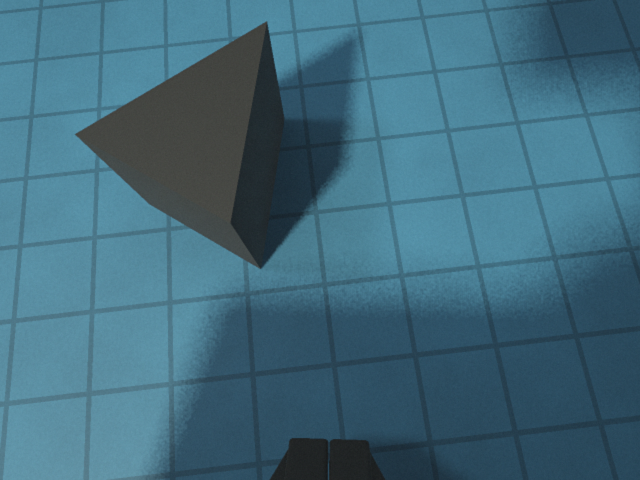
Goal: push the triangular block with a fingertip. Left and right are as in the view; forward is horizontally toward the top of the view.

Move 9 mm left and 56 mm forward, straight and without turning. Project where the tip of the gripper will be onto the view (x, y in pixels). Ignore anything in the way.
[292, 204]

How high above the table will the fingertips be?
16 mm

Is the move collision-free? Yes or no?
No

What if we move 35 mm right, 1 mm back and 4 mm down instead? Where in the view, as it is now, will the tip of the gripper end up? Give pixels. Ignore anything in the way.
[490, 452]
